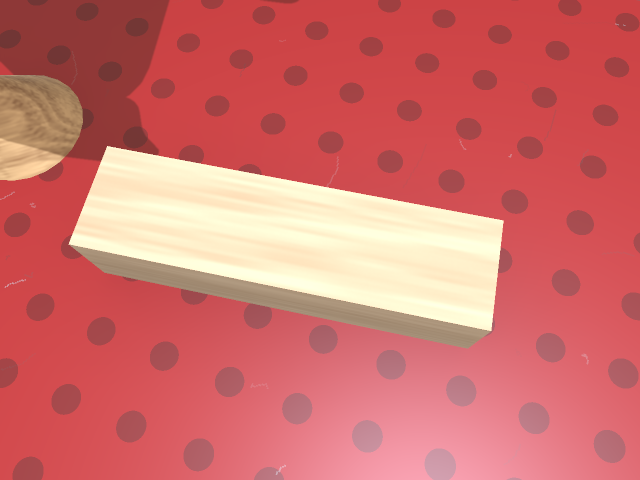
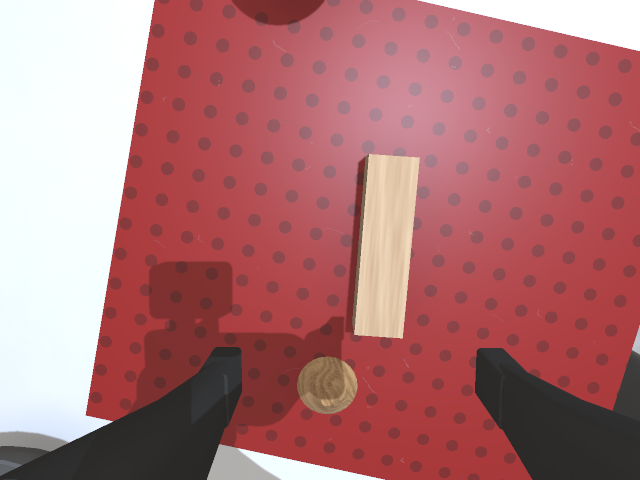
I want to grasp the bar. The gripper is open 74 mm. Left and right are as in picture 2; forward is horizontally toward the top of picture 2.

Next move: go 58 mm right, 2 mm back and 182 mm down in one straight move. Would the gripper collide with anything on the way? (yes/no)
no
